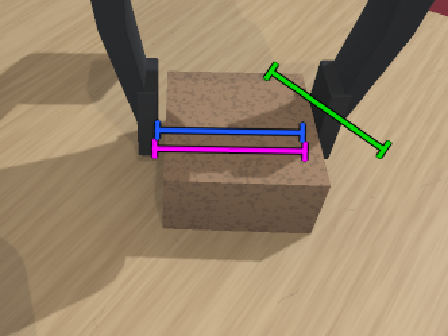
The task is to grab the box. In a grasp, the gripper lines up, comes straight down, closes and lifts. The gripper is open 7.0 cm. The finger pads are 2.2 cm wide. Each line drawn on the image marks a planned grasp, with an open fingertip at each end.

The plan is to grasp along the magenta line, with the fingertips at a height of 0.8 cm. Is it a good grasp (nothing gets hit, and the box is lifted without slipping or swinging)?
Yes.
